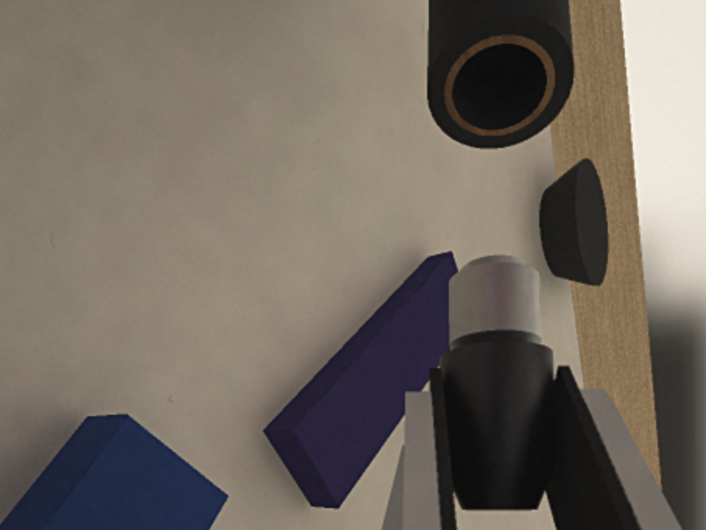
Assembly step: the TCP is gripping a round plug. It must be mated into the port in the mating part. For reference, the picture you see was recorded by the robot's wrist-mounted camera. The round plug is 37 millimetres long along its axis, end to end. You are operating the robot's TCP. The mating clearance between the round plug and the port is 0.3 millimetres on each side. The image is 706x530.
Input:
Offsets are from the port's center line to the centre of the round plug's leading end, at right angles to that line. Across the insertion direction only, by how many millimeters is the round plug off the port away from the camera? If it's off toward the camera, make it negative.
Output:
+8.0 mm
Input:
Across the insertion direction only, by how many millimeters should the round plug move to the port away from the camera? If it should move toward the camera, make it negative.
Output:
-8.0 mm
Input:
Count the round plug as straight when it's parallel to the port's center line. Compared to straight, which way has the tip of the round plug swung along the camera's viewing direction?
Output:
Toward the camera
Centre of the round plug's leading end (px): [493, 269]
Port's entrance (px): [498, 90]
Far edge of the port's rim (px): [499, 129]
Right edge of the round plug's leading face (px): [525, 266]
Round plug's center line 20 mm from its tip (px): [496, 396]
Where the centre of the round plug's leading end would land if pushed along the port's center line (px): [490, 134]
